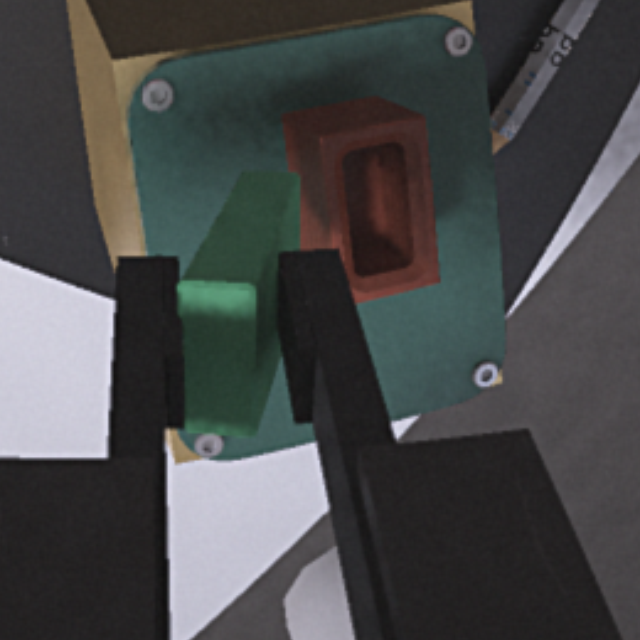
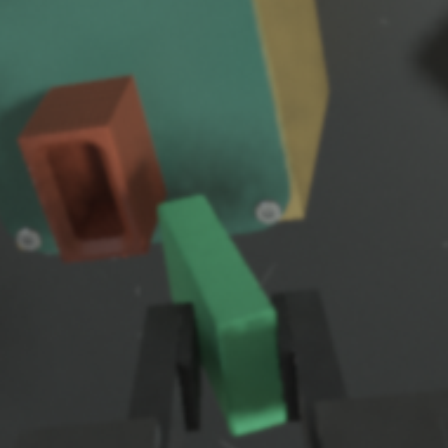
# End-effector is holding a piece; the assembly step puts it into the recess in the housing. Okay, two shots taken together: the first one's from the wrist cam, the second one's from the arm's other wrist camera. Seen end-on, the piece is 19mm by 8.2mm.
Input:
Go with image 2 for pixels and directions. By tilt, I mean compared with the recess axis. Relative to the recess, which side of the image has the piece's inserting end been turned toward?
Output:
Left
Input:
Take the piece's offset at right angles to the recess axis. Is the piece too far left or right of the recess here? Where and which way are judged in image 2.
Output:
right
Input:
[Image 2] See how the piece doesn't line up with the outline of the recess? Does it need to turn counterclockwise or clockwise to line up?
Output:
counterclockwise
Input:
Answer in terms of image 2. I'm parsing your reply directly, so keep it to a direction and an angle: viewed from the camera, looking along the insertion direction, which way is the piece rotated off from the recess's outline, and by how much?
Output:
clockwise 6°
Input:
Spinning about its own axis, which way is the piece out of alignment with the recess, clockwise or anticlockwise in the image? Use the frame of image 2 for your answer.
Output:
It's out clockwise.
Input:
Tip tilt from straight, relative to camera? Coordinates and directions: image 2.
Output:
15° away from the camera.
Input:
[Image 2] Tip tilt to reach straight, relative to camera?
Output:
15° toward the camera.
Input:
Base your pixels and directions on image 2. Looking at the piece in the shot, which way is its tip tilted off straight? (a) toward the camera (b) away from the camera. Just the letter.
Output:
b
